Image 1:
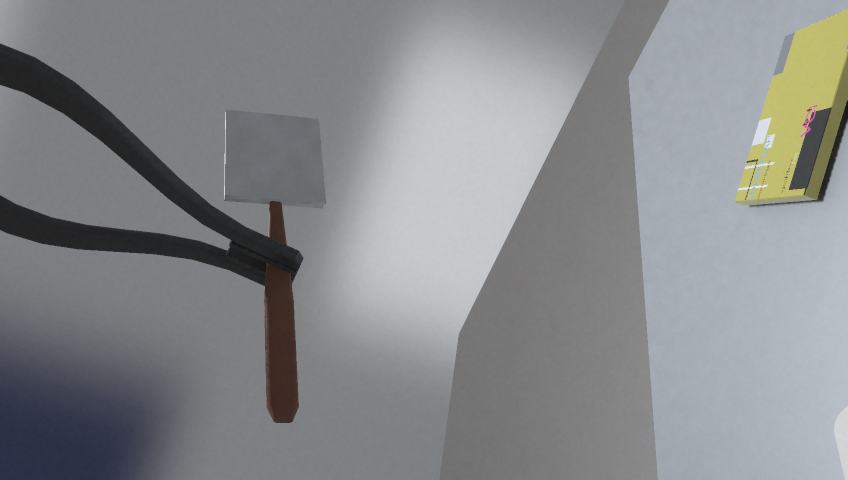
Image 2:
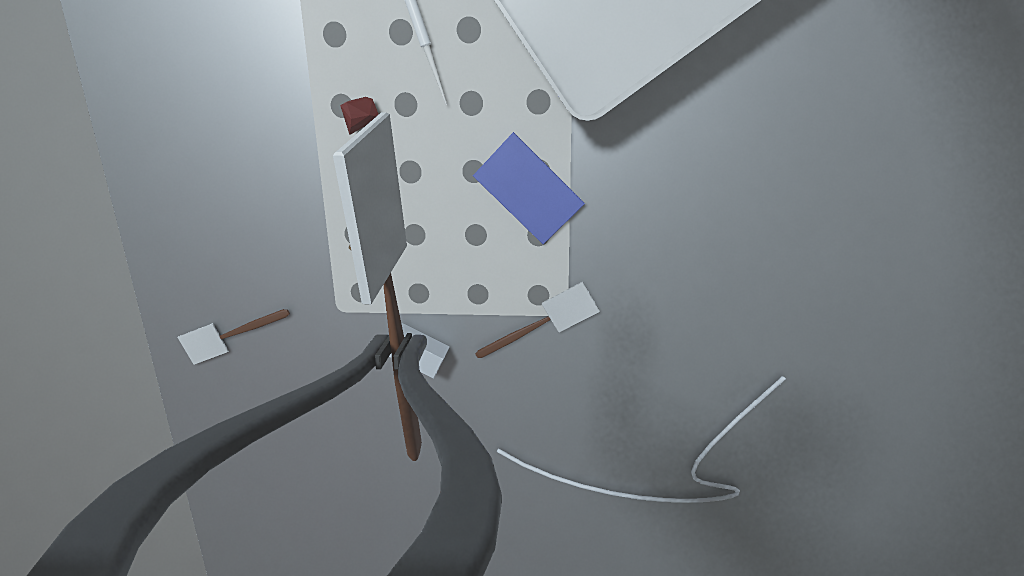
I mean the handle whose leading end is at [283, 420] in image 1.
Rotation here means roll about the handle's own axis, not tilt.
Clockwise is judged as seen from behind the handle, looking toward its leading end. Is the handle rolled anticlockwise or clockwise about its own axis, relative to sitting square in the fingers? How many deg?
Clockwise, 8.1 deg
